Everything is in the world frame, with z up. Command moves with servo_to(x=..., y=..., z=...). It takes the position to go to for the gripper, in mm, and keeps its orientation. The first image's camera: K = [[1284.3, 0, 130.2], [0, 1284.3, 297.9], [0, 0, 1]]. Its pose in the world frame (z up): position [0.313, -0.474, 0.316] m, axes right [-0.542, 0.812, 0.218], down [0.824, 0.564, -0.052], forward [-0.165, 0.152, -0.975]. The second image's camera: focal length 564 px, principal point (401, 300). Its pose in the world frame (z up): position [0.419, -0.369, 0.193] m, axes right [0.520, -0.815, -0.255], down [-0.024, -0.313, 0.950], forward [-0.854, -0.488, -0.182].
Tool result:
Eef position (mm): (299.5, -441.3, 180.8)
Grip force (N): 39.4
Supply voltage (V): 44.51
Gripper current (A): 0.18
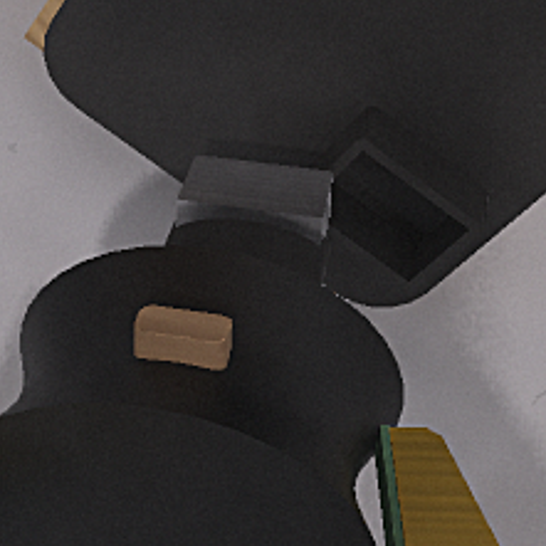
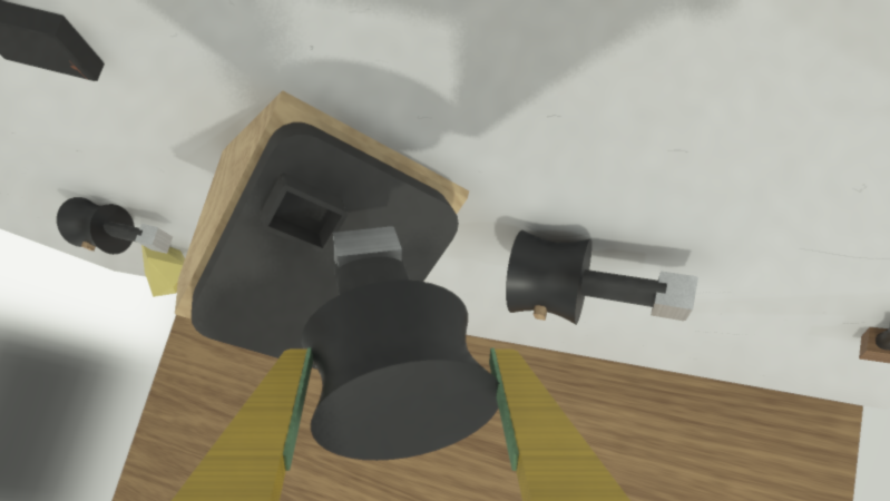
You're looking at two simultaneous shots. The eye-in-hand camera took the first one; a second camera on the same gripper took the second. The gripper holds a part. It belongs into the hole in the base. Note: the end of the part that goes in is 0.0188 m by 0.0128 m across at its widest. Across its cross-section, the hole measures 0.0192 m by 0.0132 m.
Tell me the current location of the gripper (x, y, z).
(299.5, -441.3, 180.8)
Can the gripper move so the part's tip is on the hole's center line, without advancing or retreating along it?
servo_to(x=297.1, y=-424.1, z=183.8)
